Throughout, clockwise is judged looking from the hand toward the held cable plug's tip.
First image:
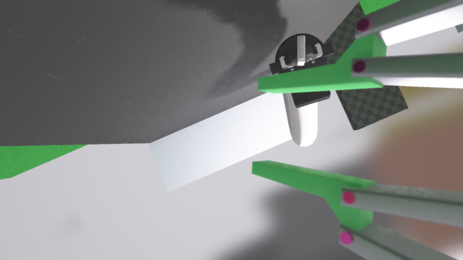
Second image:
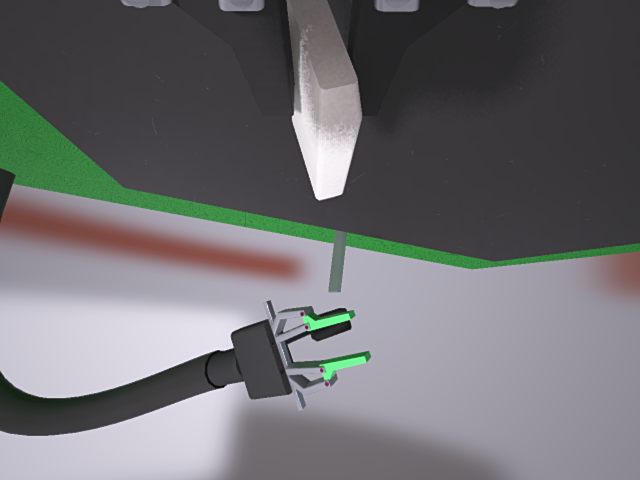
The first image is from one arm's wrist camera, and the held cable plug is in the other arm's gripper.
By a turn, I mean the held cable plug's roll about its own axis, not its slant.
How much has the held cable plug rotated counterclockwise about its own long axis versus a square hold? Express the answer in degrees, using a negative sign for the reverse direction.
16
